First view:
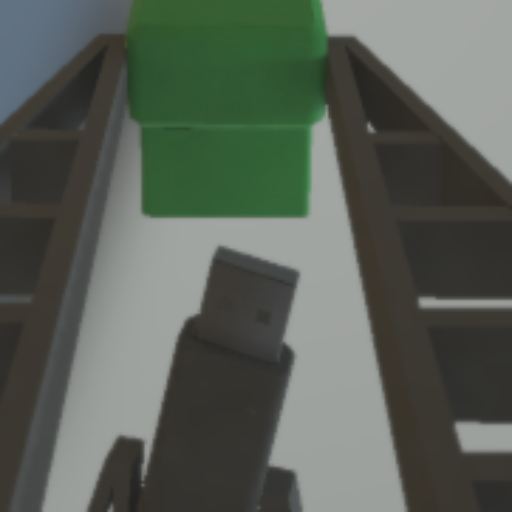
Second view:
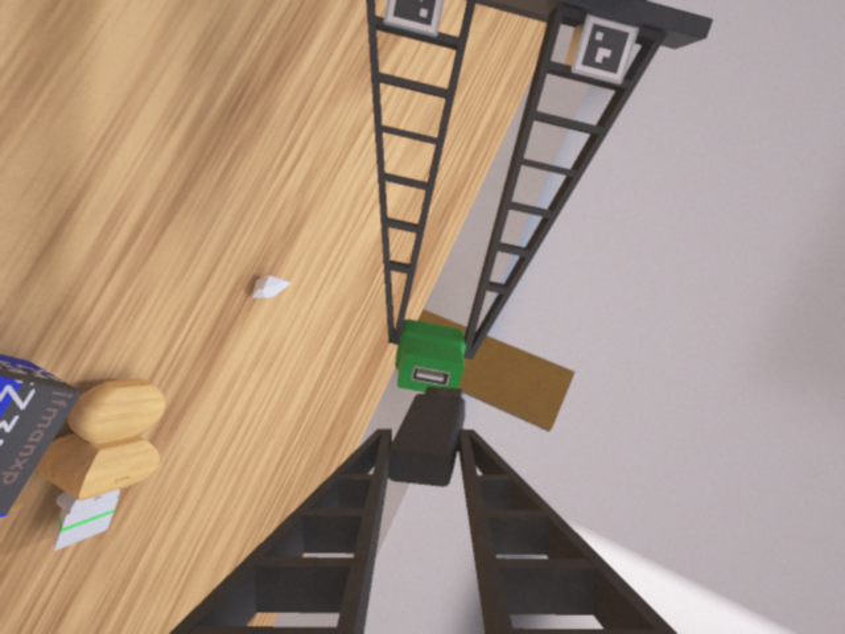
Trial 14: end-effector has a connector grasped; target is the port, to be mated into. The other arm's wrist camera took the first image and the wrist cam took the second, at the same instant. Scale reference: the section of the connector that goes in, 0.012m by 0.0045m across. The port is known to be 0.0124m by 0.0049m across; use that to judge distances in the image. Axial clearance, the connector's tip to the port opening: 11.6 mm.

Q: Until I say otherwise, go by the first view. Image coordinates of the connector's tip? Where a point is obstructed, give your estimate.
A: [256, 264]
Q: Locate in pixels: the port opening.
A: [226, 185]
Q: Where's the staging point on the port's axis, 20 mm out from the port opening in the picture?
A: [225, 309]
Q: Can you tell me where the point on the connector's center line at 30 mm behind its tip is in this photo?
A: [209, 460]
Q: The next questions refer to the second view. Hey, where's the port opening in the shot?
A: [430, 376]
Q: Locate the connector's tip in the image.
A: [444, 393]
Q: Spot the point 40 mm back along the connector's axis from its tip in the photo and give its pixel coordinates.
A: [424, 450]
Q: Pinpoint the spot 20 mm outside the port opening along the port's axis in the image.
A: [431, 408]
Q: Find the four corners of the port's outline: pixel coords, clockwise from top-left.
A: [415, 367], [449, 373], [446, 385], [412, 378]
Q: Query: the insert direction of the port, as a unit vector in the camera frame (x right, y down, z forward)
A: [0.00, -0.42, 0.91]
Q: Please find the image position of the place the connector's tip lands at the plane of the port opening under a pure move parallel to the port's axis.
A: [443, 375]
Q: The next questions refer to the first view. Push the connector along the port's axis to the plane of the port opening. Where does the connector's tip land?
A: [257, 191]
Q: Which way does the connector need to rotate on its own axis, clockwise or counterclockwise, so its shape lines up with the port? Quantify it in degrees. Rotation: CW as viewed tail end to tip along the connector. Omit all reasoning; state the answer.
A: clockwise, 13°
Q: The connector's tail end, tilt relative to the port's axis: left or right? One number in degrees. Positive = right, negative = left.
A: -12
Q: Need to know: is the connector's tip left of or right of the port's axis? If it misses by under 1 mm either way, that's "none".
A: right
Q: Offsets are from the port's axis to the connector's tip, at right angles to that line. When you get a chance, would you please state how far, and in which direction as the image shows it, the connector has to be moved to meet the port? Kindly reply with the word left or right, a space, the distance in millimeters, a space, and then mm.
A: left 4.3 mm
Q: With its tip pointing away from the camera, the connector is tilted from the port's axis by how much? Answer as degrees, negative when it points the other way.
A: 9
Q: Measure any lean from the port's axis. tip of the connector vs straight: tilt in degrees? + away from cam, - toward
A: +9°
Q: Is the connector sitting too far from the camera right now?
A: No
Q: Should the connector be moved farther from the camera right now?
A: Yes
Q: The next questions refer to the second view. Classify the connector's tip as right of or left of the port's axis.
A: right
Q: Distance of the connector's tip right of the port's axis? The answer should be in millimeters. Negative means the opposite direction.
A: 4.5
